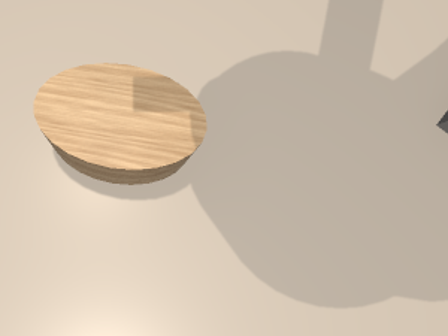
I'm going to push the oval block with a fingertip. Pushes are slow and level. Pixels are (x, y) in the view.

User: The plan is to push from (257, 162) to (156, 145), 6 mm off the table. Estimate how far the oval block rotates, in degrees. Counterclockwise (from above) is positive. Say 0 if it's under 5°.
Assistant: 0
